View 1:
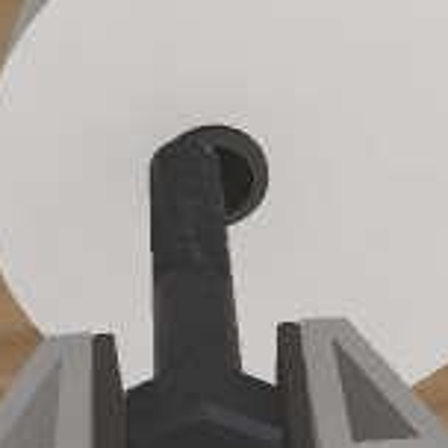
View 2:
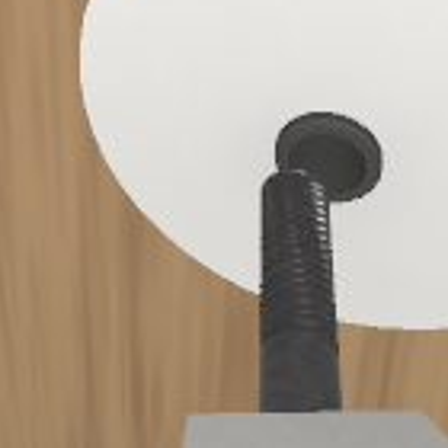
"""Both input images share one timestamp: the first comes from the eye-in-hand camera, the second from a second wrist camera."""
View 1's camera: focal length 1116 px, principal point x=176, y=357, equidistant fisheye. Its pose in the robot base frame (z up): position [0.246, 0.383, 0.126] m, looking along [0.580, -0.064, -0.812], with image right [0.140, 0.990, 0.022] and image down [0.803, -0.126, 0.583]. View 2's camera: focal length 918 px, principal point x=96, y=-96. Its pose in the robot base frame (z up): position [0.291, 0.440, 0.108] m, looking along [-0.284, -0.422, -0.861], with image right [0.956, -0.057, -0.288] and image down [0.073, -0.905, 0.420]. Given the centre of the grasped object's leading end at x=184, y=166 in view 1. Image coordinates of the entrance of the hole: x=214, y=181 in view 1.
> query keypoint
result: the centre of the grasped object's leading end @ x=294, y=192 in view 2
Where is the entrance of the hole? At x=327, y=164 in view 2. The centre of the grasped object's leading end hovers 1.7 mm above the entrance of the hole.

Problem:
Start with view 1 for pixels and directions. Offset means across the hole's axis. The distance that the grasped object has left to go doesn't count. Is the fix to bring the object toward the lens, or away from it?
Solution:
Away from the lens, 2.5 mm.
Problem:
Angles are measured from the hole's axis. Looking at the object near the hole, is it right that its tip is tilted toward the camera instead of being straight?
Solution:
Yes
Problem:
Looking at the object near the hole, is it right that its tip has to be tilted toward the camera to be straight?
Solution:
No
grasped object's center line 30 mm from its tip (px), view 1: x=201, y=427
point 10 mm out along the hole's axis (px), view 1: x=220, y=239
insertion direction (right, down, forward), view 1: [-0.02, -0.58, 0.81]
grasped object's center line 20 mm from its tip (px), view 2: x=299, y=392
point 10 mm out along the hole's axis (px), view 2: x=318, y=247
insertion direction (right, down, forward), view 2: [0.29, -0.42, 0.86]
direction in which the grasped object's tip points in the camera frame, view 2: [0.17, -0.43, 0.89]
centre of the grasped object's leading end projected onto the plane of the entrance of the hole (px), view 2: x=296, y=179
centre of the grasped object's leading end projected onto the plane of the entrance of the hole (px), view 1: x=184, y=157
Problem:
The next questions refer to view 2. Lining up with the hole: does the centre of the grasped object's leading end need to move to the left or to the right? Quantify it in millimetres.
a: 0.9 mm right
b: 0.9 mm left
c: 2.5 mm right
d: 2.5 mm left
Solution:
c
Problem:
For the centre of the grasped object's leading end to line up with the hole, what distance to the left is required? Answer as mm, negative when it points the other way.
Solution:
-2.5
